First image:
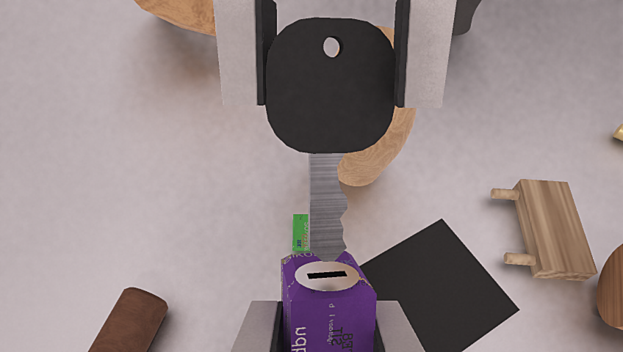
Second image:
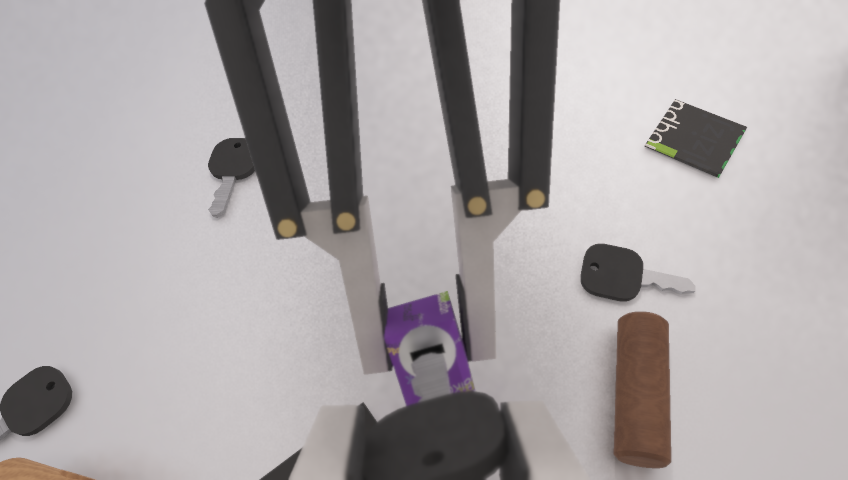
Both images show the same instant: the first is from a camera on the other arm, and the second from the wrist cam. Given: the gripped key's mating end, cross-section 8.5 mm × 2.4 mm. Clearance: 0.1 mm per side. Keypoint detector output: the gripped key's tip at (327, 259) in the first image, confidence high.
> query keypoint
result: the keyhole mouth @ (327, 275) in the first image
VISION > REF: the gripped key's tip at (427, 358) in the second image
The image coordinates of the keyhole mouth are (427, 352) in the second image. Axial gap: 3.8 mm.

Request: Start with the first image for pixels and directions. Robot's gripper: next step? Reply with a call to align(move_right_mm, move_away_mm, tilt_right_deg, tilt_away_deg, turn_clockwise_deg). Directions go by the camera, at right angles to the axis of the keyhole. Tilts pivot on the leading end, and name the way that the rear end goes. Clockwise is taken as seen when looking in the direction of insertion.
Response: align(-0.1, -0.1, 0, 0, 0)
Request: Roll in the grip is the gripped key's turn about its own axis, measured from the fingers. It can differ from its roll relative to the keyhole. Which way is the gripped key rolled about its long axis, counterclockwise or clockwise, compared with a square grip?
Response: counterclockwise
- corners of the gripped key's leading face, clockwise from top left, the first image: (320, 257), (332, 256), (334, 261), (323, 261)
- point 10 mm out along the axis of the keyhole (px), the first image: (327, 233)
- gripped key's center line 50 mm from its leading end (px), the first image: (332, 22)
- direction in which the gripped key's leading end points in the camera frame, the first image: [-0.01, 0.97, 0.23]
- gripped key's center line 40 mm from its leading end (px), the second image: (434, 449)
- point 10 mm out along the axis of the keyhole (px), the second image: (428, 369)
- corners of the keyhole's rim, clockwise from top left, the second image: (409, 352), (442, 343), (445, 352), (412, 362)
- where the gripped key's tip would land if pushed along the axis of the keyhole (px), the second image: (427, 352)
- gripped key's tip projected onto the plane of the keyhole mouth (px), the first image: (327, 274)
